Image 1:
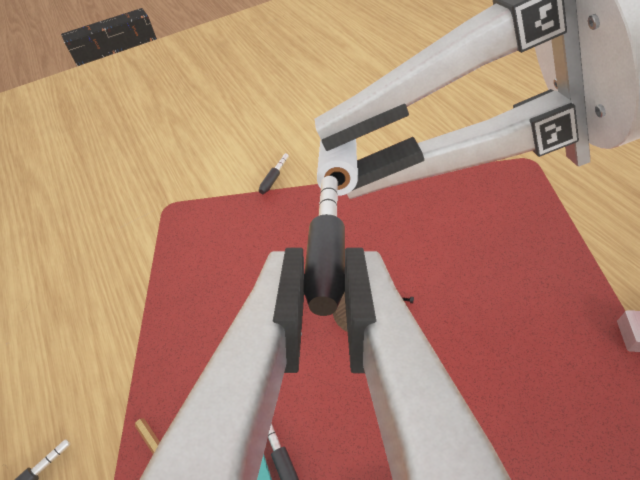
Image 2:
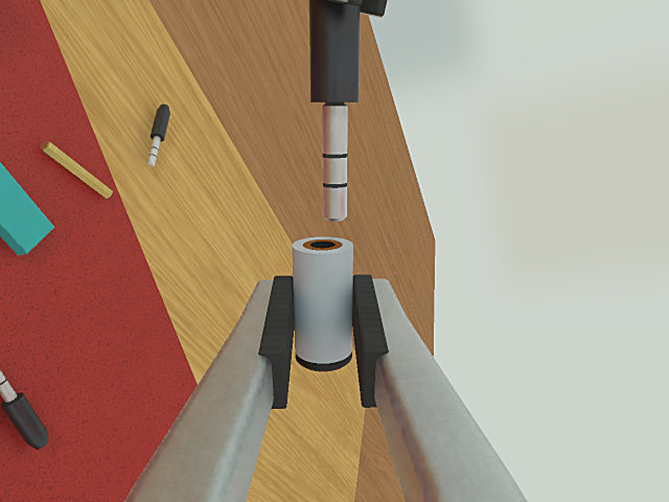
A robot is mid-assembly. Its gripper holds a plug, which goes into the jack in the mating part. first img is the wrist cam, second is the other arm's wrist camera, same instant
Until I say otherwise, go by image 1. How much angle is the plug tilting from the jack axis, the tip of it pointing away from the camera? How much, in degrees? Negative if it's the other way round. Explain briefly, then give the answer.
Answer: If it were straight, the plug would be seen about 32° from end-on
It's seen about 32° from end-on
Its rear end leans 32 - 32 = 0°
Final answer: 0

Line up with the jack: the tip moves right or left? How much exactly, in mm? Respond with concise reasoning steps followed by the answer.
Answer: Tip at (329, 181), jack at (337, 178)
Gap along the axis ≈ 6.5 mm
Pushed straight in, it lands at (330, 173)
Its miss has a component of 7.3 px left
Scale that way ≈ 2.5 px/mm
Offset = 7.3 / 2.5 = 2.9 mm
Final answer: Right, 2.9 mm

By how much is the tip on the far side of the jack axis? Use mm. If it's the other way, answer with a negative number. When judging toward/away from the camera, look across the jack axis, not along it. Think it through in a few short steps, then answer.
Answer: Image 1: tip at (329, 181), jack at (337, 178)
Image 2: tip at (335, 219), jack at (322, 244)
Let g be the gap along the axis, d the offset away from image 1's camera, and s the offset to the right in image 1
s ≈ -2.9 mm
In image 1 it looks 1.3 mm out along the axis: 0.52 g + 0.86 d + 0.01 s = 1.3
In image 2 it looks 6.7 mm out along the axis: 0.96 g + 0.12 d - 0.25 s = 6.7
Solving: g = 6.5 mm, d = -2.4 mm
Final answer: -2.4
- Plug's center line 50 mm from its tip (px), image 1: (324, 269)
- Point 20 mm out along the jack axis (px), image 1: (336, 207)
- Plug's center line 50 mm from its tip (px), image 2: (334, 14)
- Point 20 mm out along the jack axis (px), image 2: (321, 169)
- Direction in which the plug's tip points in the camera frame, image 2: [0.00, 0.96, 0.28]
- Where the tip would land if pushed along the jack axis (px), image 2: (335, 242)
